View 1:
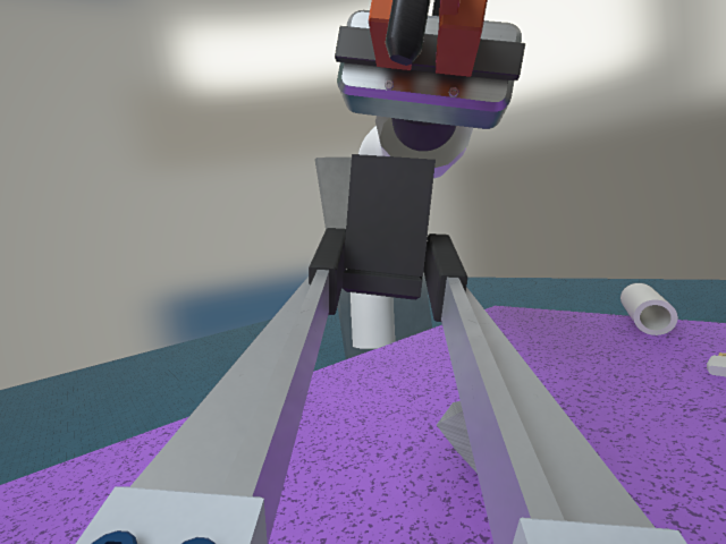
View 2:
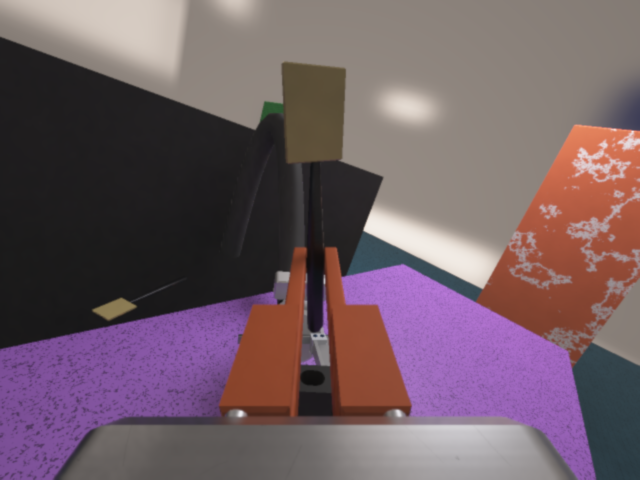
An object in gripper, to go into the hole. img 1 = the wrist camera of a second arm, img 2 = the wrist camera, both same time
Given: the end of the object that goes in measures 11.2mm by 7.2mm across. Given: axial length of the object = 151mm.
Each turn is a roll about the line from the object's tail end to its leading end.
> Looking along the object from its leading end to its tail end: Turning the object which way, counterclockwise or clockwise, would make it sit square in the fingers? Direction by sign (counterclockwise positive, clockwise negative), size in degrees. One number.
28

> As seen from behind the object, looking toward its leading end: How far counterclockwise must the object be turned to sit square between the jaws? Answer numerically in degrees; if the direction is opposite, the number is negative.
-28

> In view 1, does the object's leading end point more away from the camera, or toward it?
Toward

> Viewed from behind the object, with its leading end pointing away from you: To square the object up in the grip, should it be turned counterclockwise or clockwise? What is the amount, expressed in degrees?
Clockwise, 28°
